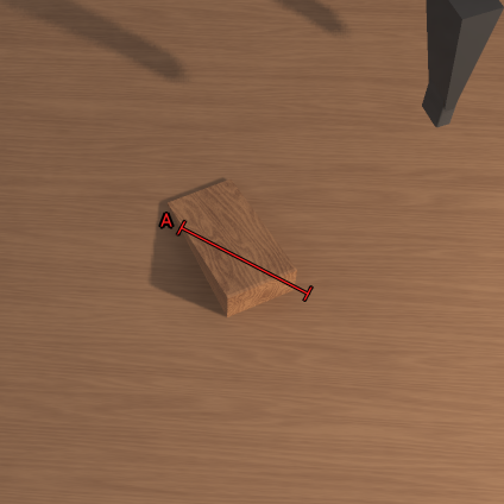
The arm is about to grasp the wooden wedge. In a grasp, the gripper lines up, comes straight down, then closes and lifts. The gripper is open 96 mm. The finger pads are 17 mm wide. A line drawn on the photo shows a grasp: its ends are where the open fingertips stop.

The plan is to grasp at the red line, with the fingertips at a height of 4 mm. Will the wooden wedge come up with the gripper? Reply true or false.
false
